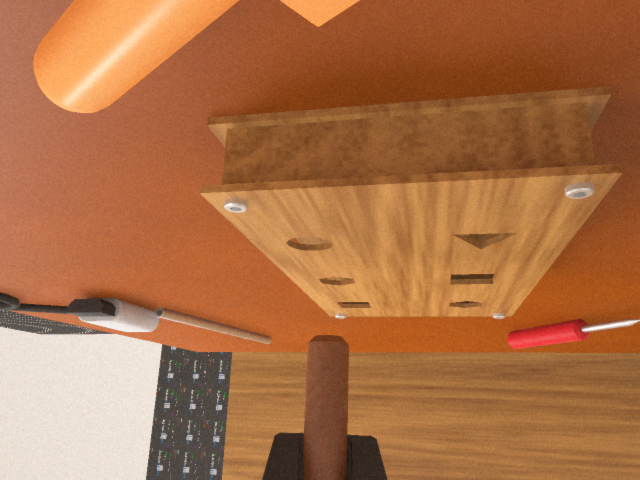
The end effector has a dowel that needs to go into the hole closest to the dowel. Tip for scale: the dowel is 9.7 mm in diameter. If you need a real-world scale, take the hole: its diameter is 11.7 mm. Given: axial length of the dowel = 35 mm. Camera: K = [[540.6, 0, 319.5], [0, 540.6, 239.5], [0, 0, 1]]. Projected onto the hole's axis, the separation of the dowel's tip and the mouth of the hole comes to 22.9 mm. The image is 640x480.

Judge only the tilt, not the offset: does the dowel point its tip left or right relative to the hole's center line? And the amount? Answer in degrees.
0°
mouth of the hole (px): (309, 244)
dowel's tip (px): (328, 336)
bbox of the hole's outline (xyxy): [286, 236, 333, 250]
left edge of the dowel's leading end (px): (314, 336)
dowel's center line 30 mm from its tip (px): (324, 475)
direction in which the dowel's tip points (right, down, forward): [0.03, -0.95, 0.30]
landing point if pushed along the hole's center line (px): (331, 243)
